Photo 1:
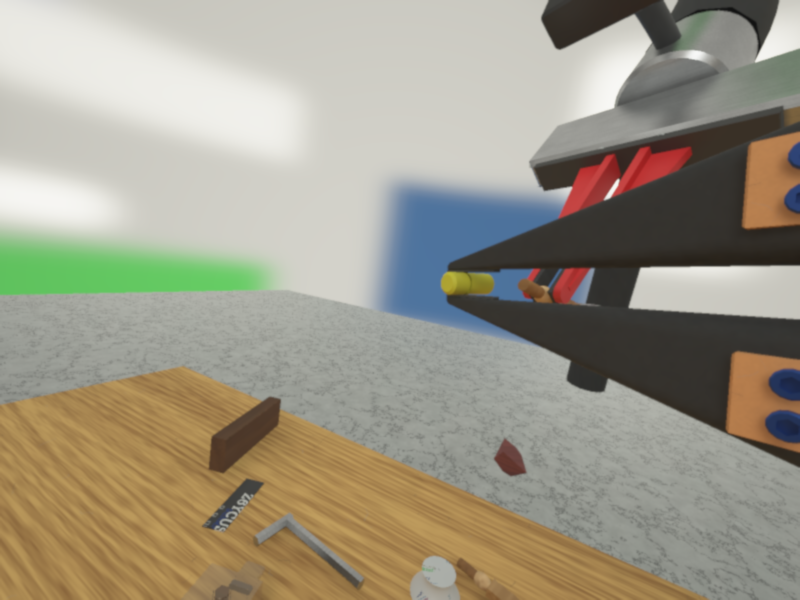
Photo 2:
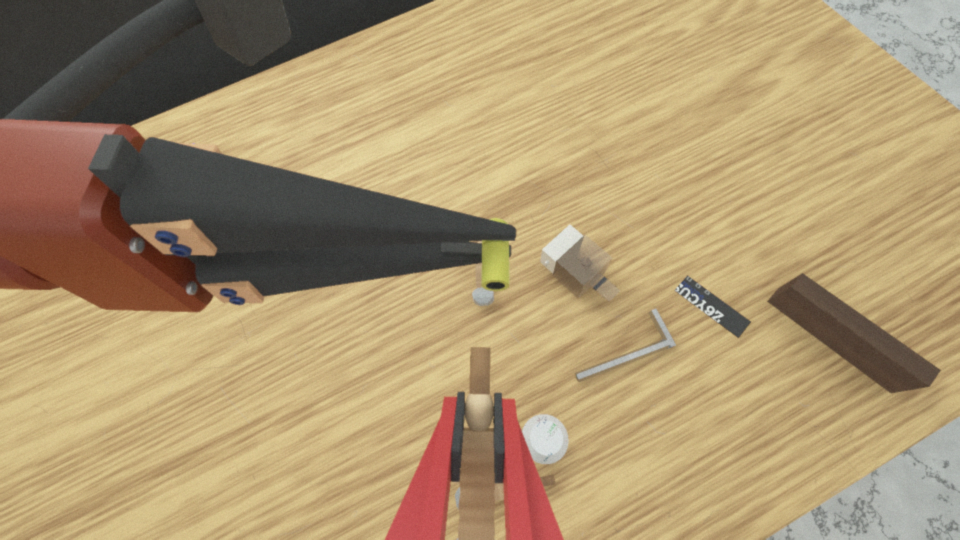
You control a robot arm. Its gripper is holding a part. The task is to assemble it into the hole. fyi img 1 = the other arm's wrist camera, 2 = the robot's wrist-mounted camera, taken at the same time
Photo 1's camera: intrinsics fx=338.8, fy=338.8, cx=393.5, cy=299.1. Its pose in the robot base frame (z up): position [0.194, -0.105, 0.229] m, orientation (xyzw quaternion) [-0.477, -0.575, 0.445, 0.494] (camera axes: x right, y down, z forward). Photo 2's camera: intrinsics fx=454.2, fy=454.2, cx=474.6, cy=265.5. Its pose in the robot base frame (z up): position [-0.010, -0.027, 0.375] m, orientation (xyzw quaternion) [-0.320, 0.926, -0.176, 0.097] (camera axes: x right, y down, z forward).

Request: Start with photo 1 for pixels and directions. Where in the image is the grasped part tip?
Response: [523, 284]
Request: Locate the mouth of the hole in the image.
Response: [485, 284]
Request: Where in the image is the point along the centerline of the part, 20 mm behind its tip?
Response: [543, 295]
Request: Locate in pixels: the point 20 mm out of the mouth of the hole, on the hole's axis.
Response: [511, 284]
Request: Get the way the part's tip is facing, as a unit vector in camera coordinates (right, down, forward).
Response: [-0.78, -0.27, -0.57]
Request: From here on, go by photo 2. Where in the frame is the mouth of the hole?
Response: [495, 285]
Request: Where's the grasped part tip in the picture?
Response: [480, 347]
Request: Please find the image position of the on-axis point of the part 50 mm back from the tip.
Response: [476, 509]
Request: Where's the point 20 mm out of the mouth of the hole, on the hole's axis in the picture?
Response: [495, 340]
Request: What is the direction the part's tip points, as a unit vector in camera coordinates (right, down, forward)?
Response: [0.03, -0.98, 0.17]
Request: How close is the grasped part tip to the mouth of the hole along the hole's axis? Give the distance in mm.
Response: 22.7 mm
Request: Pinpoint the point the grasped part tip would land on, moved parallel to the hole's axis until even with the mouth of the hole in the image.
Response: [481, 284]
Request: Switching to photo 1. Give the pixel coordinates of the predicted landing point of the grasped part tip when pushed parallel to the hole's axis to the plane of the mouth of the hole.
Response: [494, 283]
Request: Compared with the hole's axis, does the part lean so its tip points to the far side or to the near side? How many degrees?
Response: Near side, 1°
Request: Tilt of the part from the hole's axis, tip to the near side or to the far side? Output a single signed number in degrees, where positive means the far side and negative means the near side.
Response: -1
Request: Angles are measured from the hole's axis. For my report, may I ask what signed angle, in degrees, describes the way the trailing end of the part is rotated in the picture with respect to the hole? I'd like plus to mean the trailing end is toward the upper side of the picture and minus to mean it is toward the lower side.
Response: -16°
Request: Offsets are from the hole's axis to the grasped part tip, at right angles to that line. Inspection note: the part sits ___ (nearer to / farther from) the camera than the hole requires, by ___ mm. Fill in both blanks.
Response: Nearer to, 4.9 mm
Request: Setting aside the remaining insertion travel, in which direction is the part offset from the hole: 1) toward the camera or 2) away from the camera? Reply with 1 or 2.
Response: 1
